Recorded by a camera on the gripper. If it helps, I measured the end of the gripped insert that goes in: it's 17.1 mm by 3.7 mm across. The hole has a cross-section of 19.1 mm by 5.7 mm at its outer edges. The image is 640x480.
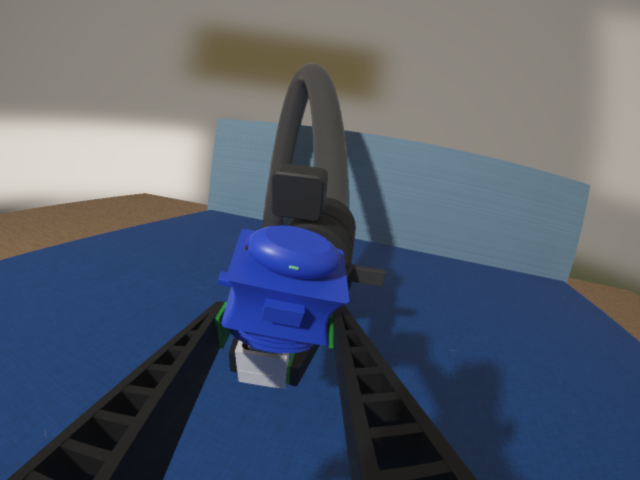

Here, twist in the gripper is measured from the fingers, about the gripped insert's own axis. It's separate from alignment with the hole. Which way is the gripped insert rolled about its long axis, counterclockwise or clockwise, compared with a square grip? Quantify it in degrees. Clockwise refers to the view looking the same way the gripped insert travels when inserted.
clockwise, 1°
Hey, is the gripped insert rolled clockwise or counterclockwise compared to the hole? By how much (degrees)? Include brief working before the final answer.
Across its tip, its midline runs from [249, 346] to [285, 352]
Matched to the hole, that would run from [249, 344] to [284, 353]
So it's rolled about 5° counterclockwise
Final answer: counterclockwise, 5°
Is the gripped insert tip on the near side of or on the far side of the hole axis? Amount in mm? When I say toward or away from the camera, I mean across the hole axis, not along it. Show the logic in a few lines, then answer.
Tip at [267, 349], hole at [262, 347]
Gap along the axis ≈ 2.7 mm
Pushed straight in, it lands at [267, 353]
Its miss has a component of 6.0 px to the near side
Scale that way ≈ 1.69 px/mm
Offset = 6.0 / 1.69 = 3.6 mm
Final answer: near side, 3.6 mm
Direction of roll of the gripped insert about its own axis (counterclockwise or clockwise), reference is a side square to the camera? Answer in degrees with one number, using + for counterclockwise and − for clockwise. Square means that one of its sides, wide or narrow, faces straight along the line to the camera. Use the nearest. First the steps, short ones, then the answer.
Across its tip, its midline runs from [249, 346] to [285, 352]
Square to the camera, that would run from [249, 344] to [284, 354]
So it's rolled about 7° counterclockwise
Final answer: 7
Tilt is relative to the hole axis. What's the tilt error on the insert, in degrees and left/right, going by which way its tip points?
9° left
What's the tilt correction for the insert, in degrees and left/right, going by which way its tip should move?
9° right
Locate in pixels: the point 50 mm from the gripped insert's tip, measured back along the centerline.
[291, 262]
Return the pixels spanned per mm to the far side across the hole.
1.7
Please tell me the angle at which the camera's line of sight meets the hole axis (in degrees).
41°
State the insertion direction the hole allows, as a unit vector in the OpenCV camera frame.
[-0.10, 0.87, 0.48]
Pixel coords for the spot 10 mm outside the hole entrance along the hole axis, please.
[262, 332]
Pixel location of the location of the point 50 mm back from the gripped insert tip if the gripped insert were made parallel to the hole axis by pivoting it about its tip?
[267, 252]
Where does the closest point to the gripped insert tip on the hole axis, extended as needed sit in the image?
[262, 343]
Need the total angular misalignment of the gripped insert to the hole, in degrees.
11°
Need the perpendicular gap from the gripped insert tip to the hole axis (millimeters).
4.0 mm
